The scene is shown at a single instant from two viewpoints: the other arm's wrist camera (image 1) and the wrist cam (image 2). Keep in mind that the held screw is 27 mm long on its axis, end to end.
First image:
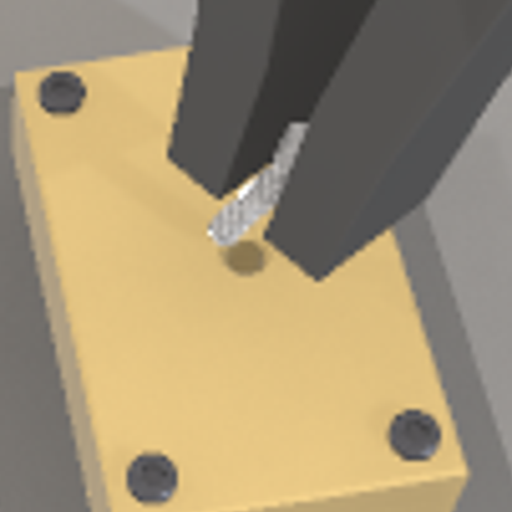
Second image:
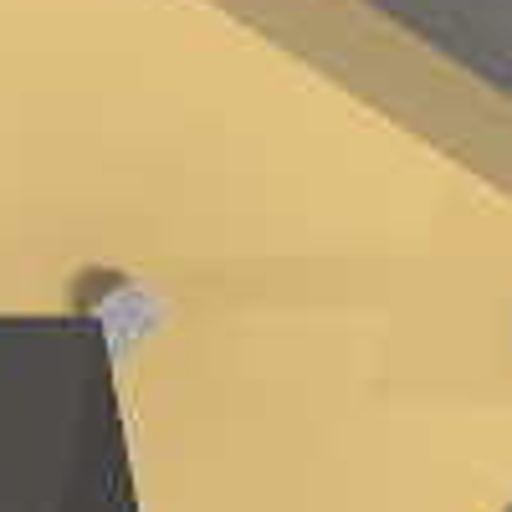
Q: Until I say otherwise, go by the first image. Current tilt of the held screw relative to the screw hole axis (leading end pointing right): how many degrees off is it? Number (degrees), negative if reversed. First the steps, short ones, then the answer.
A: Leading end at (222, 232)
20 mm back along its center line: (288, 170)
If it were straight, that would be at (237, 143)
The difference has a component of 55.1 px right
At about 8.47 px/mm, that's 55.1 / 8.47 = 6.5 mm
Its rear end leans asin(6.5 / 20) = 19° that way, so its leading end points left
Final answer: -19
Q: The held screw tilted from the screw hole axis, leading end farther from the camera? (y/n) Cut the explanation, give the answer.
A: Yes
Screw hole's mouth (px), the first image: (244, 253)
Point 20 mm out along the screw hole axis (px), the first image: (261, 166)
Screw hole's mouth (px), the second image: (103, 306)
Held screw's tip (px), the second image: (137, 306)
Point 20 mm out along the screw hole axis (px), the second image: (24, 423)
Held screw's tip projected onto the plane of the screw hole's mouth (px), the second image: (145, 293)
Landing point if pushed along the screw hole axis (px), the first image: (220, 242)
